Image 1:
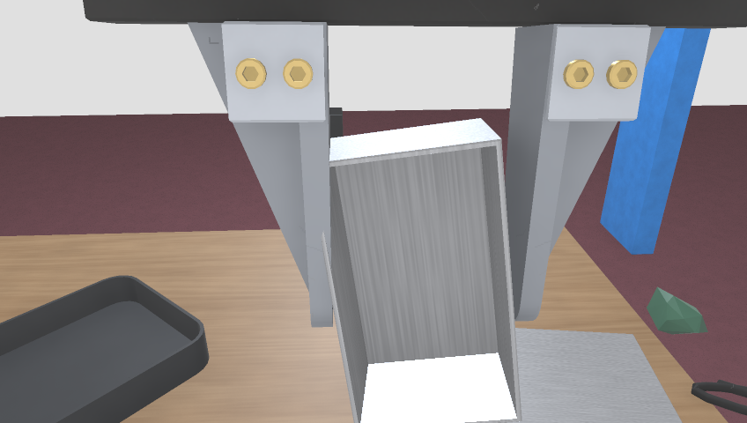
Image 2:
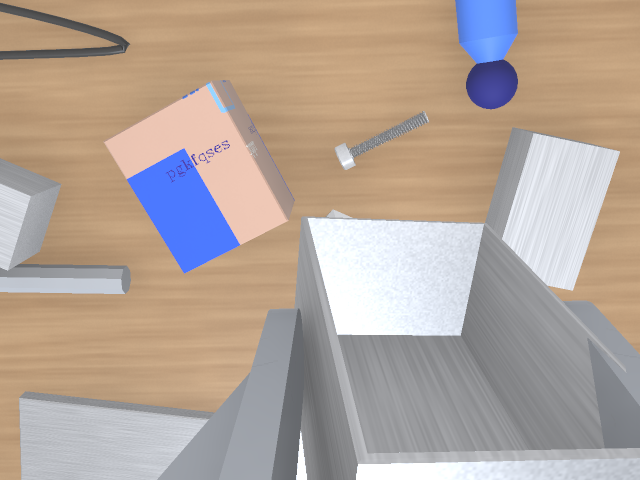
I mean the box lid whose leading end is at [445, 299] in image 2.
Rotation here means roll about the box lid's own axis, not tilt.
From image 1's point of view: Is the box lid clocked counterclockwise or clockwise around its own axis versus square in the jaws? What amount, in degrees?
counterclockwise, 8°
